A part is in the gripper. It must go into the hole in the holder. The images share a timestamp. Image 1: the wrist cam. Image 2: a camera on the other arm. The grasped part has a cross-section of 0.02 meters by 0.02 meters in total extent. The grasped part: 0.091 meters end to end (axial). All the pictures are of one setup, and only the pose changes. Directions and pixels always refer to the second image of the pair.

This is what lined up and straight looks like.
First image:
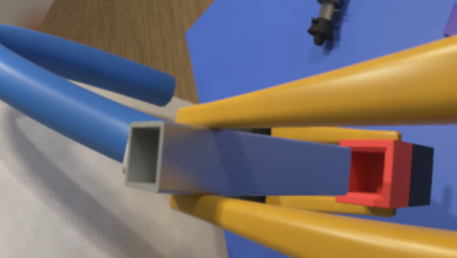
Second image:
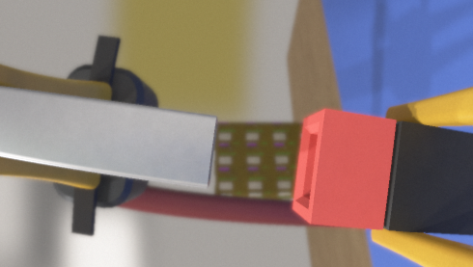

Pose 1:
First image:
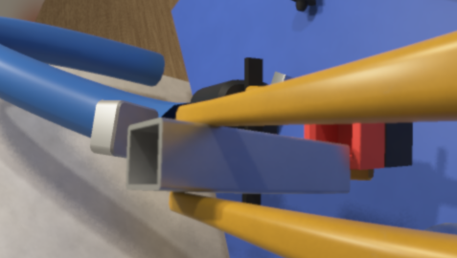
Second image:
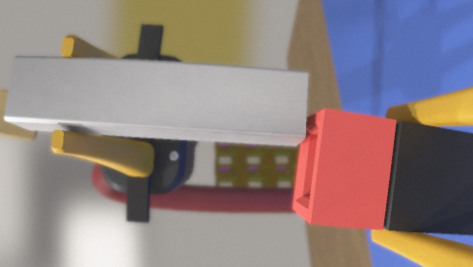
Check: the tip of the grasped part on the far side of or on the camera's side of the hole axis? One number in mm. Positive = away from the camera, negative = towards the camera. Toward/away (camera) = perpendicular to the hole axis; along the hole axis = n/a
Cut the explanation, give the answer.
4
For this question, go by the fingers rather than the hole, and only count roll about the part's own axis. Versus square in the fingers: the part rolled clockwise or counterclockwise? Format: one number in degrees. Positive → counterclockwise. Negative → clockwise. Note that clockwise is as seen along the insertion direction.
6.0
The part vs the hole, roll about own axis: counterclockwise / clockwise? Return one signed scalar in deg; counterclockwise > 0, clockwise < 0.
6.0
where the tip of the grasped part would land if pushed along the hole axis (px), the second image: (311, 112)
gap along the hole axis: 3 mm
